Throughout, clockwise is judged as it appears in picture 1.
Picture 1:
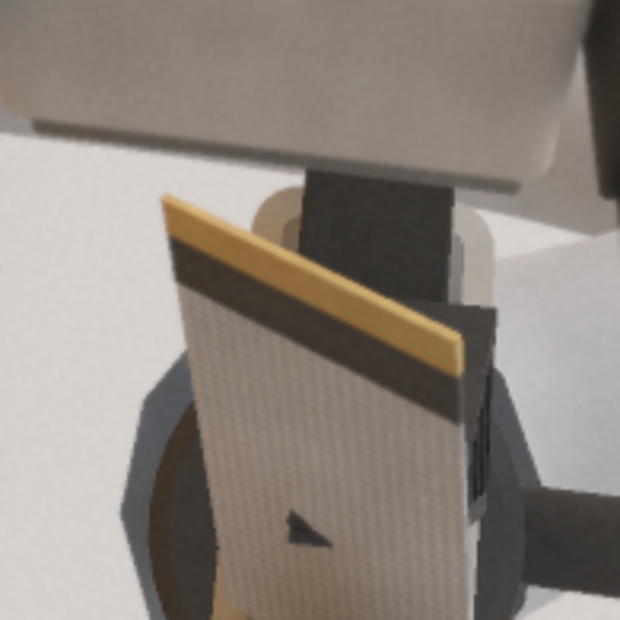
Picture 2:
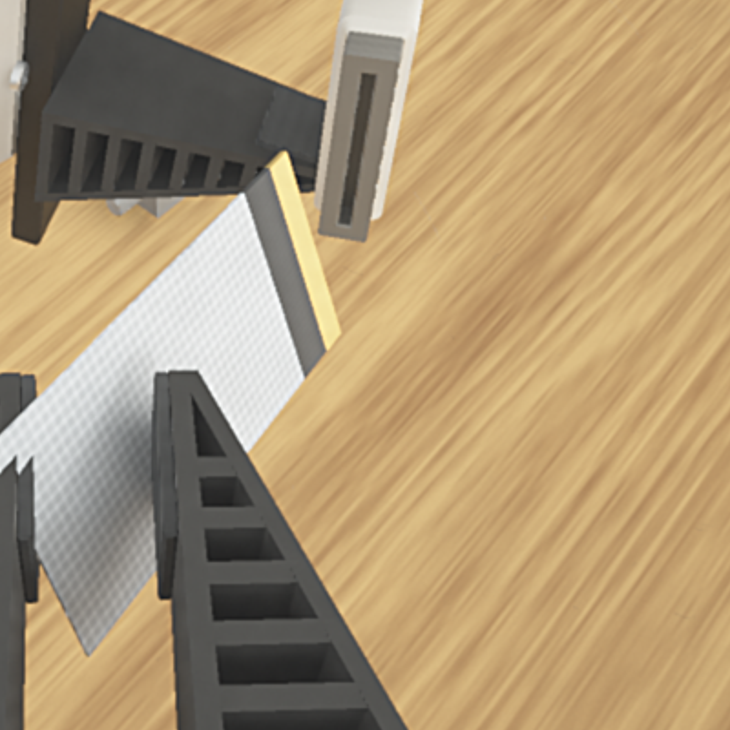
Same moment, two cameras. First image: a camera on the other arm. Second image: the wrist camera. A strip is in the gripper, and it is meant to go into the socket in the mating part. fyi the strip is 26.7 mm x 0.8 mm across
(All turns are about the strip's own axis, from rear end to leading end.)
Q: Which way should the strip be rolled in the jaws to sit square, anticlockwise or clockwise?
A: anticlockwise
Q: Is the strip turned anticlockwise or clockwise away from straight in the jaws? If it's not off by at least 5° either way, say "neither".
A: clockwise
